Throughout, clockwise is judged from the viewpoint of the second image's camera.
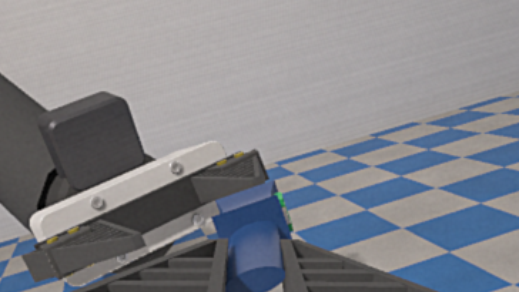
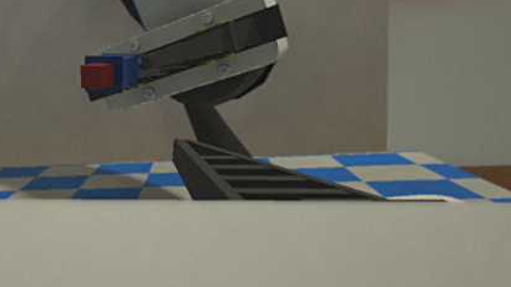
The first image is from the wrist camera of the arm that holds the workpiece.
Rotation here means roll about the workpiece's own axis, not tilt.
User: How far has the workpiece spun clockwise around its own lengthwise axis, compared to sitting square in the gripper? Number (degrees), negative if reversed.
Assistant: 19.8
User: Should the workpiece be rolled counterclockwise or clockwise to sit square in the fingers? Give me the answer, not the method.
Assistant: counterclockwise
